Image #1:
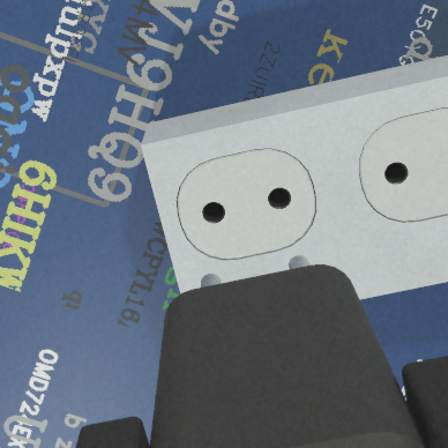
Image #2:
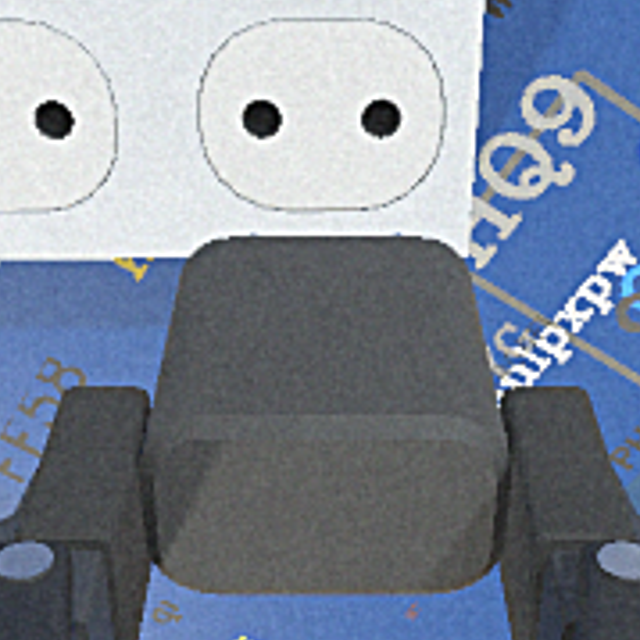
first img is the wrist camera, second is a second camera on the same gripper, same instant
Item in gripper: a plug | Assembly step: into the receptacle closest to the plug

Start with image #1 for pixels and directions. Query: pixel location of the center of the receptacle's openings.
(246, 205)
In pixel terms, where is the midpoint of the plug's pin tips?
(254, 272)
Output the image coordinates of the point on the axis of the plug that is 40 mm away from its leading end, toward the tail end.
(276, 408)
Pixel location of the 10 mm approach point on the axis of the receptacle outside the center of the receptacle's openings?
(249, 220)
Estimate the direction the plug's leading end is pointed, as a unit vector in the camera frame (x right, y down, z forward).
[0.01, -0.23, 0.97]
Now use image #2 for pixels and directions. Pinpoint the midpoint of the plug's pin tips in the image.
(325, 246)
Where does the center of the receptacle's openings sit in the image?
(321, 119)
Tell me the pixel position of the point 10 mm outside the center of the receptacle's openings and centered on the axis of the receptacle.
(321, 141)
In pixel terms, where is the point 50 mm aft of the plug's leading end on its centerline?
(325, 457)
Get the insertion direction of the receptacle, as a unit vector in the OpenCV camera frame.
[0.00, -0.55, 0.83]
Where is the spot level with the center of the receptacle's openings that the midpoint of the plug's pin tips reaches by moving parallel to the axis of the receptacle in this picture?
(325, 135)
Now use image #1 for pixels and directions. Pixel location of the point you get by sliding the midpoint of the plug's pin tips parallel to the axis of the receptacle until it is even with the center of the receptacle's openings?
(242, 197)
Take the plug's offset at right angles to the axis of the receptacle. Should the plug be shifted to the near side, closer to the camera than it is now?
No
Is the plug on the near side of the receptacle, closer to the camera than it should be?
Yes
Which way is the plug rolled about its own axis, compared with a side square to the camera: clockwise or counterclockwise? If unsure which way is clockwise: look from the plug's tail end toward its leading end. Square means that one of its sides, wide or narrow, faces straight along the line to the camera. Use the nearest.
counterclockwise
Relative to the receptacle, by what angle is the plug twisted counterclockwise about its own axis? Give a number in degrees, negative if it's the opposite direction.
0
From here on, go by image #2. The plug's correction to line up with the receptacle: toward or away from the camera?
Toward
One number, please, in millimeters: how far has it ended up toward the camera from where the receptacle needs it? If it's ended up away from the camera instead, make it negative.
-2.7 mm
